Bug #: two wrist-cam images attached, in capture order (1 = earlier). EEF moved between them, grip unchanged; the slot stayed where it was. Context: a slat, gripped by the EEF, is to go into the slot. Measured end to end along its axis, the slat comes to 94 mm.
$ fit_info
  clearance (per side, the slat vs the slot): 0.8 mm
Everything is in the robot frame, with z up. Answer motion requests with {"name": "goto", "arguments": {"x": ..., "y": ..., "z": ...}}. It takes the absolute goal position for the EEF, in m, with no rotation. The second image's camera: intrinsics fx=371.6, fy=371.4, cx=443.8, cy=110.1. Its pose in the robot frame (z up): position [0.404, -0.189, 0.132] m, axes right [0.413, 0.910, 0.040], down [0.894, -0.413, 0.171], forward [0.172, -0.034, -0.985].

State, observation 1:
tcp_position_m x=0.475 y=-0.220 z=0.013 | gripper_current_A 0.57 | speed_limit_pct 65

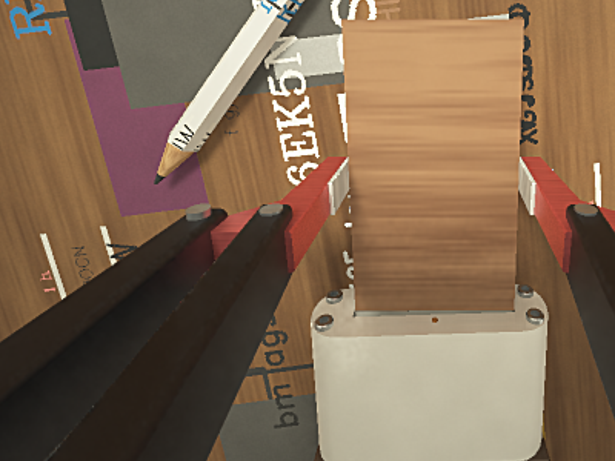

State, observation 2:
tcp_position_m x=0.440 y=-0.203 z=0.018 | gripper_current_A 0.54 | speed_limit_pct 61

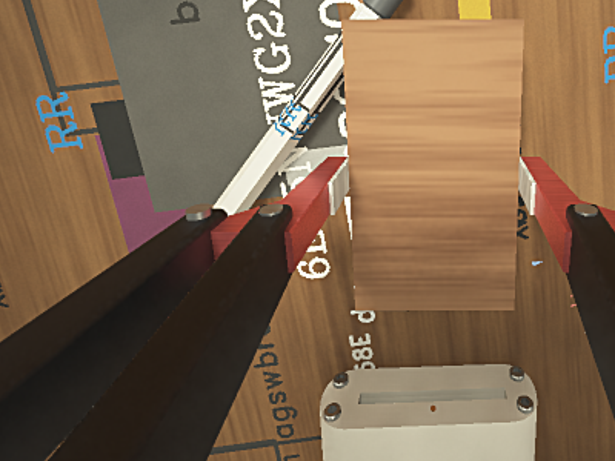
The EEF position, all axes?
x=0.440 y=-0.203 z=0.018

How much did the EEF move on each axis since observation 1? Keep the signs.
x=-0.035 y=0.017 z=0.005

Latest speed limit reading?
61%
